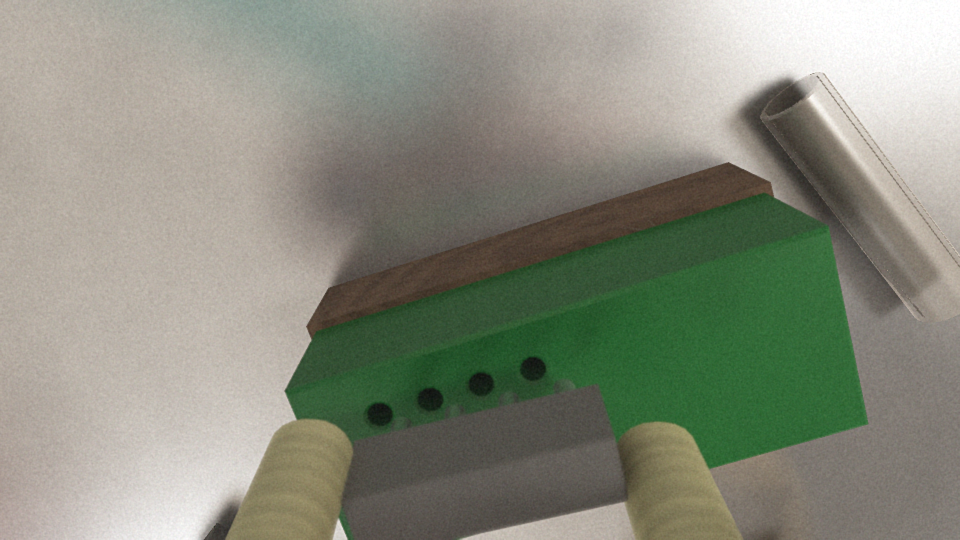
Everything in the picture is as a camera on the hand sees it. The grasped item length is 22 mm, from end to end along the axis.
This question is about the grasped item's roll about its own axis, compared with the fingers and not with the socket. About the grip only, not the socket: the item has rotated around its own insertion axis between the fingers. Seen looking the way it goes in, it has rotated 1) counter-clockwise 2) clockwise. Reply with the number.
1

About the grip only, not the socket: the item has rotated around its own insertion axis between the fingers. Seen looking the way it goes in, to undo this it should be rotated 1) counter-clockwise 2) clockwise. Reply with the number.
2

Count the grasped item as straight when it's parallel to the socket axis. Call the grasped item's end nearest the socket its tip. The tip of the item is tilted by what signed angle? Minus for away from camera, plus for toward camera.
+3°

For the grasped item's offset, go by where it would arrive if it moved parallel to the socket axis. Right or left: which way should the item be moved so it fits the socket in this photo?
left

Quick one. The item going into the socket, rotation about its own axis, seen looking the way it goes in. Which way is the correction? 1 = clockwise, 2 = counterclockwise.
2

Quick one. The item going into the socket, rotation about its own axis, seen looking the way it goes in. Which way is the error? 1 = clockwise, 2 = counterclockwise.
1
